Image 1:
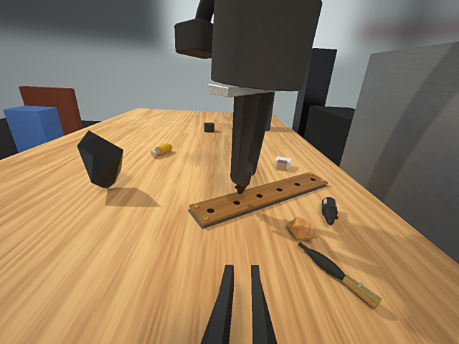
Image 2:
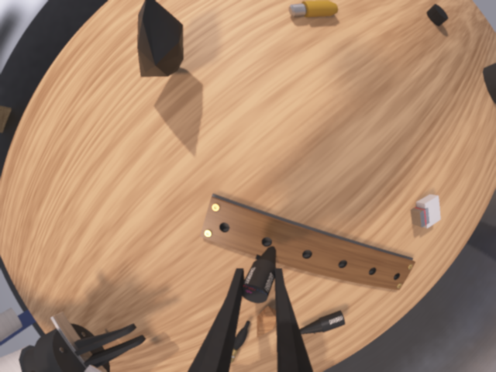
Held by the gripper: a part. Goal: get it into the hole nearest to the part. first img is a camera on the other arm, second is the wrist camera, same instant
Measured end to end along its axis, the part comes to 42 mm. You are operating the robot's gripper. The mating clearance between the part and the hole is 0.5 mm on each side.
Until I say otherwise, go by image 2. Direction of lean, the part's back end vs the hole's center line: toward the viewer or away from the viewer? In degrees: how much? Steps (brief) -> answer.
Tip at [272, 247]
30 mm back along its center line: [260, 279]
If it were straight, that would be at [274, 270]
The difference has a component of 9.2 px away from the viewer
At about 1.48 px/mm, that's 9.2 / 1.48 = 6.2 mm
Its back end leans asin(6.2 / 30) = 12° that way, so its tip points toward the viewer
Final answer: Away, 12°
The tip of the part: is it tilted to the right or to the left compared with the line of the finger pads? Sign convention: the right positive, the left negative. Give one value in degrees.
15
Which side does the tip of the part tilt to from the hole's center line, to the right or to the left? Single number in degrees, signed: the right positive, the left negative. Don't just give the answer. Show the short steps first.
Tip at [272, 247]
30 mm back along its center line: [260, 279]
If it were straight, that would be at [274, 270]
The difference has a component of 14.3 px to the left
At about 1.81 px/mm, that's 14.3 / 1.81 = 7.9 mm
Its back end leans asin(7.9 / 30) = 15° that way, so its tip points to the right
Final answer: 15
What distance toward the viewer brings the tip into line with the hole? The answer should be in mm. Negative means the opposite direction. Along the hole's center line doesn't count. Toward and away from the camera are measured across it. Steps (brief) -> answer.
Image 2: tip at [272, 247], hole at [266, 242]
Image 1: tip at [239, 193], hole at [236, 202]
Let g be the gap along the axis, d the offset away from image 2's camera, and s the offset to the right in image 2
s ≈ 4.0 mm
In image 2 it looks 4.1 mm out along the axis: 0.4 g + 0.92 d - 0.03 s = 4.1
In image 1 it looks 10.7 mm out along the axis: 0.81 g - 0.29 d + 0.51 s = 10.7
Solving: g = 10.7 mm, d = -0.1 mm
Final answer: -0.1
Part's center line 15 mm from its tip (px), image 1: [241, 184]
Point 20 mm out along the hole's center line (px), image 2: [266, 254]
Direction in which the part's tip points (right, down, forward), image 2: [0.33, -0.35, 0.88]
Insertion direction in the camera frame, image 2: [0.09, -0.14, 0.99]
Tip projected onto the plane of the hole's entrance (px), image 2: [272, 241]
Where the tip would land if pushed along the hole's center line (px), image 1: [238, 201]
